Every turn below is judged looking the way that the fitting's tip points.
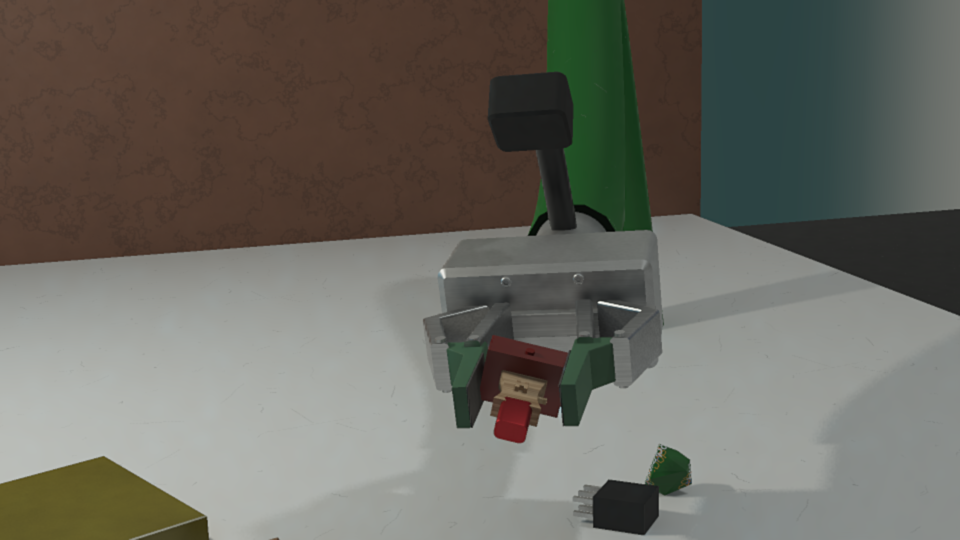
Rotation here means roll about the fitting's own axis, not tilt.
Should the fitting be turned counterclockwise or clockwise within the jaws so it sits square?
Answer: clockwise
